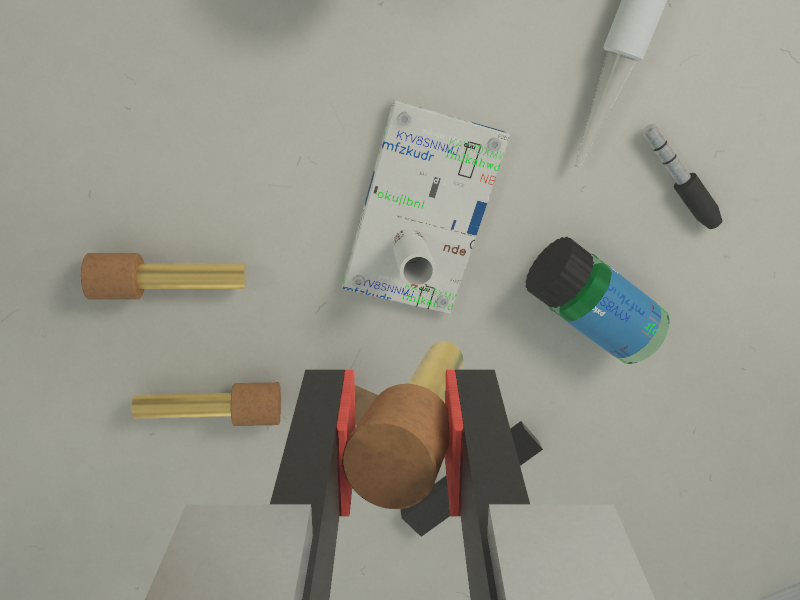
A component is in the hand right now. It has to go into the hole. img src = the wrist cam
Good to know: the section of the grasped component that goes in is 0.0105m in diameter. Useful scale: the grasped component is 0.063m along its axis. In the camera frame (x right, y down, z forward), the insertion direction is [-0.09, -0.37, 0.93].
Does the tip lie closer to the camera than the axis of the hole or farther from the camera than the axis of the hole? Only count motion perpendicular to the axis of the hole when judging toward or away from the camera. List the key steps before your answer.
Tip at (444,359), hole at (418,270)
Gap along the axis ≈ 79.7 mm
Pushed straight in, it lands at (413,266)
Its miss has a component of 6.1 px closer to the camera
Scale that way ≈ 2.47 px/mm
Offset = 6.1 / 2.47 = 2.5 mm
So: Closer
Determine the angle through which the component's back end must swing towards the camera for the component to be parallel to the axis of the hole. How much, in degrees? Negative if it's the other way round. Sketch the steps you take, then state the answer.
Tip at (444,359)
50 mm back along its center line: (403,437)
If it were straight, that would be at (479,463)
The difference has a component of 40.7 px closer to the camera
At about 3.97 px/mm, that's 40.7 / 3.97 = 10.3 mm
Its back end leans asin(10.3 / 50) = 12° that way, so its tip points farther from the camera
So: -12
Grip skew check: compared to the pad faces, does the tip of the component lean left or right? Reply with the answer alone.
Right
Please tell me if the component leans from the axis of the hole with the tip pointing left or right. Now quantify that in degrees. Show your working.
Tip at (444,359)
50 mm back along its center line: (403,437)
If it were straight, that would be at (479,463)
The difference has a component of 63.4 px left
At about 4.69 px/mm, that's 63.4 / 4.69 = 13.5 mm
Its back end leans asin(13.5 / 50) = 16° that way, so its tip points right
So: Right, 16 deg
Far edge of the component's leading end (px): (449,376)
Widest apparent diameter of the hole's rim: 29 px
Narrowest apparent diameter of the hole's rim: 27 px
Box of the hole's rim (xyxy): [403, 257, 432, 284]
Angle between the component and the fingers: 15 deg
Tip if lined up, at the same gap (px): (451,365)
